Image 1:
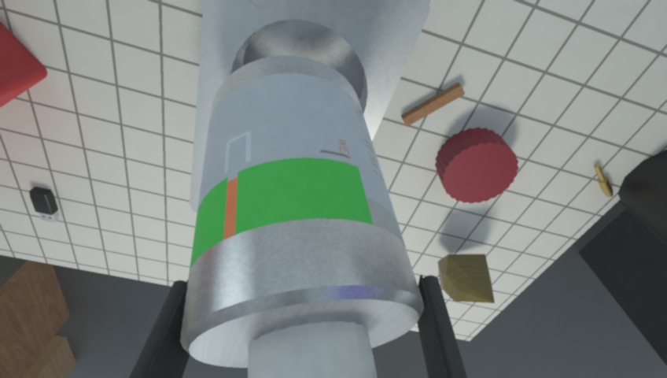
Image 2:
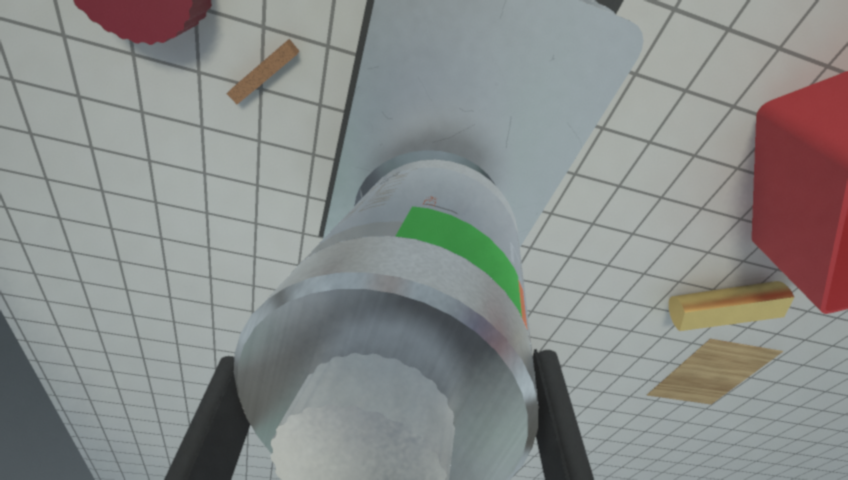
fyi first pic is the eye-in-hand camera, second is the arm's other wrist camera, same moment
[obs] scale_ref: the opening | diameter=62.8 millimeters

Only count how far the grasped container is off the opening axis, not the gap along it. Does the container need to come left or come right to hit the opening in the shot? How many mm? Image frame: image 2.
Left, 3 mm

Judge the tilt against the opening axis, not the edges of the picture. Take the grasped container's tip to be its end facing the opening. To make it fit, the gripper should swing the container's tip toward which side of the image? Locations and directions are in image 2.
Left

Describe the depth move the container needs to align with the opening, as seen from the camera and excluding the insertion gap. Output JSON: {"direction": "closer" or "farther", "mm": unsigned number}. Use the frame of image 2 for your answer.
{"direction": "farther", "mm": 4}

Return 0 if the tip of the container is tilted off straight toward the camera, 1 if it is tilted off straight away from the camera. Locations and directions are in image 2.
1

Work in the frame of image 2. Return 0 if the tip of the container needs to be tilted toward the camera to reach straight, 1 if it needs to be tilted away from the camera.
0

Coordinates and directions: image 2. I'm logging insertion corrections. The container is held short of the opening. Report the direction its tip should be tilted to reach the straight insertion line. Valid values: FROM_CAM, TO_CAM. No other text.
TO_CAM
